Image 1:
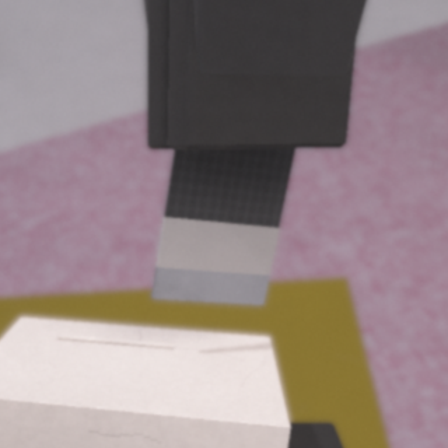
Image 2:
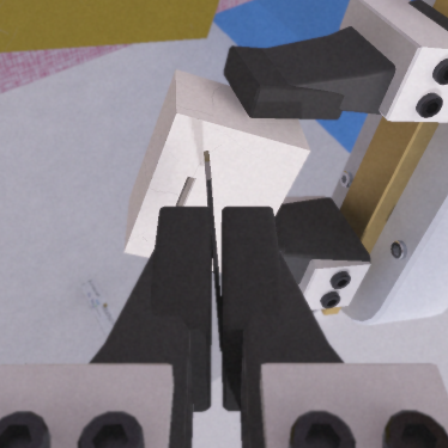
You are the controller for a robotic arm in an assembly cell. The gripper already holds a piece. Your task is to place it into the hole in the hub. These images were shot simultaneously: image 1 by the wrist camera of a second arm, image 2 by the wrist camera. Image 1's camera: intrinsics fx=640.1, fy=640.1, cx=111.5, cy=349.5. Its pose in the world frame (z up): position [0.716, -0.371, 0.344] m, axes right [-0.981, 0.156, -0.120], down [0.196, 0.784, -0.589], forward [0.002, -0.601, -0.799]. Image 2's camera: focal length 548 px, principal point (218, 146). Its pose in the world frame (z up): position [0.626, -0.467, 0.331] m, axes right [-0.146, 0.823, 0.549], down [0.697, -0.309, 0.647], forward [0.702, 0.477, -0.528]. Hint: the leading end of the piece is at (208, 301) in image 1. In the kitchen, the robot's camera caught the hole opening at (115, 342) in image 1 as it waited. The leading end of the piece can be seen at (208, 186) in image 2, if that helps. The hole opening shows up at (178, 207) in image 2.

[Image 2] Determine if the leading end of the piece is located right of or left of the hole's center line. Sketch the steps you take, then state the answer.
Leading end at (208, 186), hole at (178, 207)
Gap along the axis ≈ 7.2 mm
Pushed straight in, it lands at (206, 164)
Its miss has a component of 30.0 px right
Scale that way ≈ 4.98 px/mm
Offset = 30.0 / 4.98 = 6.0 mm
=> Right

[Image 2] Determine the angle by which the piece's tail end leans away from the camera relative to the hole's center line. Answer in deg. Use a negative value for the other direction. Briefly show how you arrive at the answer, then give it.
Leading end at (208, 186)
30 mm back along its center line: (218, 302)
If it were straight, that would be at (221, 317)
The difference has a component of 14.4 px toward the camera
At about 4.85 px/mm, that's 14.4 / 4.85 = 3.0 mm
Its tail end leans asin(3.0 / 30) = 6° that way, so its leading end points away from the camera
=> -6

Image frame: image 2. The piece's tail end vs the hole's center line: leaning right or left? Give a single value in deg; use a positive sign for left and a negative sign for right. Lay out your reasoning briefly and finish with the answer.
Leading end at (208, 186)
30 mm back along its center line: (218, 302)
If it were straight, that would be at (221, 317)
The difference has a component of 2.3 px left
At about 7.25 px/mm, that's 2.3 / 7.25 = 0.3 mm
Its tail end leans asin(0.3 / 30) = 1° that way, so its leading end points right
=> 1

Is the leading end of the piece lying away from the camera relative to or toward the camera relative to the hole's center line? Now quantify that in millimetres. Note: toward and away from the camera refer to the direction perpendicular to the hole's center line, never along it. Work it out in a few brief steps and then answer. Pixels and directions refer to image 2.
Image 2: leading end at (208, 186), hole at (178, 207)
Image 1: leading end at (208, 301), hole at (115, 342)
Let g be the gap along the axis, d the offset away from image 2's camera, and s the offset to the right in image 2
s ≈ 6.0 mm
In image 2 it looks -3.6 mm out along the axis: 0.64 g + 0.77 d - 0.03 s = -3.6
In image 1 it looks 5.6 mm out along the axis: 0.94 g - 0.08 d - 0.34 s = 5.6
Solving: g = 7.2 mm, d = -10.5 mm
=> Toward, 10.5 mm

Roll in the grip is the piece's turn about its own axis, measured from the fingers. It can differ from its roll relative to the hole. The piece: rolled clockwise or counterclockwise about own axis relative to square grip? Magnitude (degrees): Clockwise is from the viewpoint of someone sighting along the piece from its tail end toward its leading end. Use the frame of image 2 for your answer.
Counterclockwise, 3 degrees

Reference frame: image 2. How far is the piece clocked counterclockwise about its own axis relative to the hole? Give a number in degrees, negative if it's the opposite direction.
23

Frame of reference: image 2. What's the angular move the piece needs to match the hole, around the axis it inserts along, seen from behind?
23 degrees clockwise

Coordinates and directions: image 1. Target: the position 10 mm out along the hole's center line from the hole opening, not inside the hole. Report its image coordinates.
(118, 270)

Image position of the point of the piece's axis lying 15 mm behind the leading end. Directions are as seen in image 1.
(230, 180)

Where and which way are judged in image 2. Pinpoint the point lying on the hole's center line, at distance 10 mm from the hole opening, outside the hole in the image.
(179, 240)

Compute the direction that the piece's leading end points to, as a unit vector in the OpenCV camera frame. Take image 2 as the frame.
[-0.06, -0.46, 0.88]

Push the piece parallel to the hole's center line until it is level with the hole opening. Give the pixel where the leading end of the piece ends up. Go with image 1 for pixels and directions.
(203, 354)

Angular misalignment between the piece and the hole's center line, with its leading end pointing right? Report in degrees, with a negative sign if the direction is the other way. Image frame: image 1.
-5
